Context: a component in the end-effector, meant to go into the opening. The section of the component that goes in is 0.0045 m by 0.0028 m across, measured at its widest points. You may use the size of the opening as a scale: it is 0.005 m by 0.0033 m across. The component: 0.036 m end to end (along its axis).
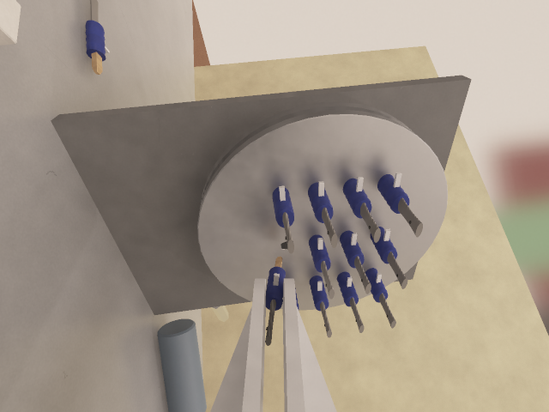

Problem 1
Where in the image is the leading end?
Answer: [279, 258]

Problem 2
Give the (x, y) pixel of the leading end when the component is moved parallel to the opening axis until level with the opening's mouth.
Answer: [277, 247]

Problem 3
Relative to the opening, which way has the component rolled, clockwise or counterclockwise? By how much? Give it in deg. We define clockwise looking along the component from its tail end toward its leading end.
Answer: Can't tell exactly from this view: somewhere between 26.0 degrees clockwise and 7.0 degrees counterclockwise. I'd look again from closer, or from another side.

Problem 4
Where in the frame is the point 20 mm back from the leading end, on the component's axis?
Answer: [274, 298]

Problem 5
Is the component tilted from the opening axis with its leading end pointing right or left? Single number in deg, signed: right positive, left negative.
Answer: +12.0

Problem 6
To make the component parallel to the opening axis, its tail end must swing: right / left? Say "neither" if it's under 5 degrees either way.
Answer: Right

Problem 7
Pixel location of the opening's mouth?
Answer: [284, 246]

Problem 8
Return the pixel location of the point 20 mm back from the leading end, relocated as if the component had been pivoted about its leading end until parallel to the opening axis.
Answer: [285, 297]

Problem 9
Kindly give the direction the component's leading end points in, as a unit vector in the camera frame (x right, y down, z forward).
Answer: [0.09, -0.60, 0.79]

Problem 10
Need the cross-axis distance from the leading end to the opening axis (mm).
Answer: 3.2
